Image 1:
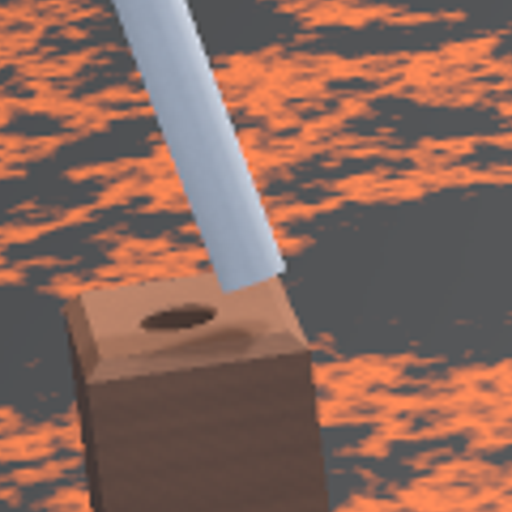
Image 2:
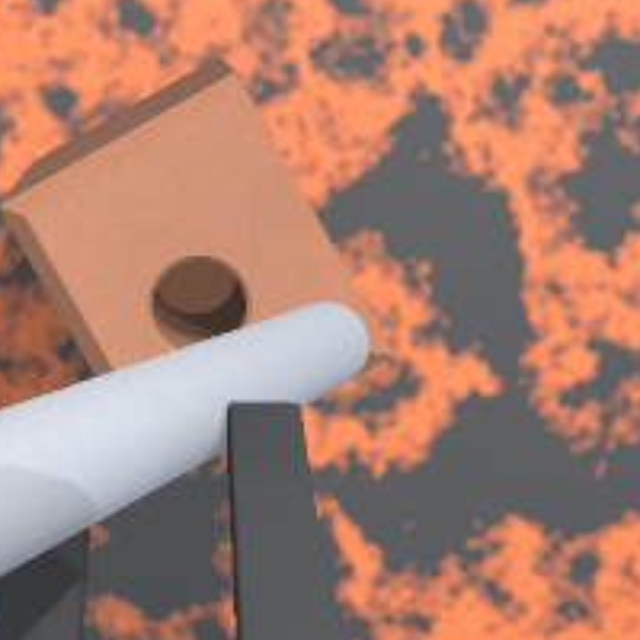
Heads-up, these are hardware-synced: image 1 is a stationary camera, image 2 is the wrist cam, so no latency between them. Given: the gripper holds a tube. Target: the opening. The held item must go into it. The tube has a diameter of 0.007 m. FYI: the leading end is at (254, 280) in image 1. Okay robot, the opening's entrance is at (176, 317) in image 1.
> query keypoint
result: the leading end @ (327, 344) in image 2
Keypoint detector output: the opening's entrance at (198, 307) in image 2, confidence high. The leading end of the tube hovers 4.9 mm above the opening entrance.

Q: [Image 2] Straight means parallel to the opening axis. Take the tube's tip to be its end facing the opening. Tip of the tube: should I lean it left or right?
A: Left.
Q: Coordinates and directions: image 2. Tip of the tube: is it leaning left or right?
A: Right.
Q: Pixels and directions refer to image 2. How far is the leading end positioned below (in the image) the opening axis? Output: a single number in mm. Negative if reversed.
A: 2.2
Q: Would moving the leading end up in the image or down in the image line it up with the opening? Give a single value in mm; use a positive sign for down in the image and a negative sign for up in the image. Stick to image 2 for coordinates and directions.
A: -2.2
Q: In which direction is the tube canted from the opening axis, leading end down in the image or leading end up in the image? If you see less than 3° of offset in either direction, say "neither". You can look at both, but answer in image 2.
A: Down
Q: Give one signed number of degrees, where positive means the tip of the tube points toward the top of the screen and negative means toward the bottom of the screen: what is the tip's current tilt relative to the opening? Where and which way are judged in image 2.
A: -5
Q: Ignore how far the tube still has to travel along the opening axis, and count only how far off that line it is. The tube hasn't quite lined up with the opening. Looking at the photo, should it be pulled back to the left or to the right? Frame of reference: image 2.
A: It should be pulled back to the left.
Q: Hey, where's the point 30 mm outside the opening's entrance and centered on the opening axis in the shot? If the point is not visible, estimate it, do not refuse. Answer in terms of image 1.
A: (141, 42)
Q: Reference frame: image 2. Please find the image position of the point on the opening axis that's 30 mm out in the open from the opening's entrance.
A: (207, 377)
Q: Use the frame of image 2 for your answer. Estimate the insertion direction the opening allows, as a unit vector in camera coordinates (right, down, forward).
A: [0.00, -0.08, 1.00]
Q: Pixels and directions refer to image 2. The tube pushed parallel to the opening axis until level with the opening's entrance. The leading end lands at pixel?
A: (322, 333)
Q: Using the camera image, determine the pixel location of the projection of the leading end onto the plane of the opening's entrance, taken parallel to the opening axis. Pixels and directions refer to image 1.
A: (259, 325)
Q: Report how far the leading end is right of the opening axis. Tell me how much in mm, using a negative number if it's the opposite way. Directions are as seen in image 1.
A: 8.5
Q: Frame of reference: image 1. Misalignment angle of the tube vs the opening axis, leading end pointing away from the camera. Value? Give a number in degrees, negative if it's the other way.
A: -12
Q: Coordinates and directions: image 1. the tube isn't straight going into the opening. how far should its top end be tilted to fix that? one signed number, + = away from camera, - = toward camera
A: -12°
